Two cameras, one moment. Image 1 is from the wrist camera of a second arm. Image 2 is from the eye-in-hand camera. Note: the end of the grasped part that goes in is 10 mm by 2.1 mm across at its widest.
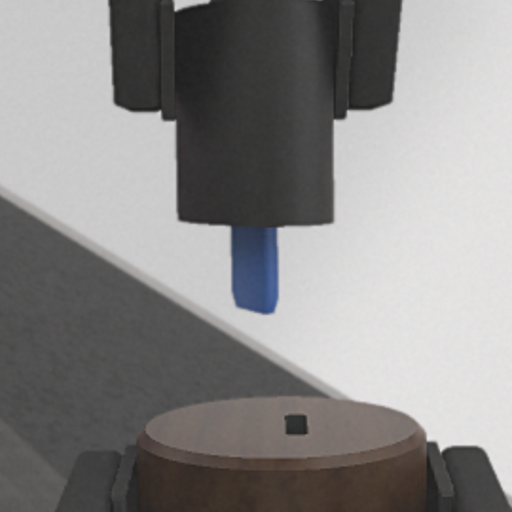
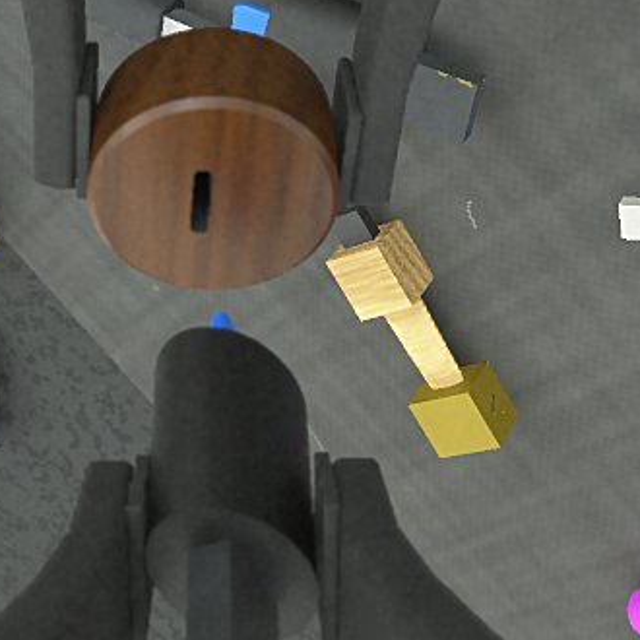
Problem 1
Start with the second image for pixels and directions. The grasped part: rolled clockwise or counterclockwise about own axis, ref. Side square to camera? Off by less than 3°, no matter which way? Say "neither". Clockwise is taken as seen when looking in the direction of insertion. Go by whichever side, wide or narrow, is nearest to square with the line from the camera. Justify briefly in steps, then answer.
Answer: Across its tip, its midline runs from x=225, y=335 to x=237, y=331
Square to the camera, that would run from x=224, y=333 to x=238, y=333
So it's rolled about 22° counterclockwise
Final answer: Counterclockwise

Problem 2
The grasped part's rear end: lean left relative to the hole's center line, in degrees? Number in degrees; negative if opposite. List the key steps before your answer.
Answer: Tip at x=231, y=333
30 mm back along its center line: x=233, y=536
If it were straight, that would be at x=233, y=536
The difference has a component of 0.0 px right
At about 9.3 px/mm, that's 0.0 / 9.3 = 0.0 mm
Its rear end leans asin(0.0 / 30) = 0° that way
Final answer: 0

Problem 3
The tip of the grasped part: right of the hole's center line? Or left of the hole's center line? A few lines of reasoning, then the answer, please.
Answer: Tip at x=231, y=333, hole at x=201, y=202
Gap along the axis ≈ 11.1 mm
Pushed straight in, it lands at x=230, y=272
Its miss has a component of 29.8 px right
Scale that way ≈ 7.78 px/mm
Offset = 29.8 / 7.78 = 3.8 mm
Final answer: Right

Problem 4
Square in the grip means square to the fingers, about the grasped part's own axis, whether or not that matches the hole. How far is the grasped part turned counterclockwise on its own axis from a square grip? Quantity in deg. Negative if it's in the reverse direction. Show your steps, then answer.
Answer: Across its tip, its midline runs from x=225, y=335 to x=237, y=331
Square in the fingers, that would run from x=224, y=333 to x=238, y=333
So it's rolled about 22° counterclockwise
Final answer: 22

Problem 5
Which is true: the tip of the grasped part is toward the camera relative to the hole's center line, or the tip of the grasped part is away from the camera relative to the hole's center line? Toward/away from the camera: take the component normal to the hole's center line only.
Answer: Away

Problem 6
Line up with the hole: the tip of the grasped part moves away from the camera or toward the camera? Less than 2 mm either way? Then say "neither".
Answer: Toward

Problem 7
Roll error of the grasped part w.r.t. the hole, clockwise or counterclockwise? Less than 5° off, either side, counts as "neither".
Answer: Counterclockwise

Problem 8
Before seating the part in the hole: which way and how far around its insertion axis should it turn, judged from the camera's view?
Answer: clockwise 27°
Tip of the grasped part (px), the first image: x=254, y=310
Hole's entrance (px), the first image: x=296, y=424
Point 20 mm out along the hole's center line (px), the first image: x=294, y=243
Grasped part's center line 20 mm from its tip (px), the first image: x=252, y=141
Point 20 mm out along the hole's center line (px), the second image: x=199, y=316
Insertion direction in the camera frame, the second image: [-0.02, -0.66, 0.75]
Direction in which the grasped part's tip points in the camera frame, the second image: [-0.02, -0.66, 0.75]
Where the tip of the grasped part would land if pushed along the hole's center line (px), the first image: x=256, y=402
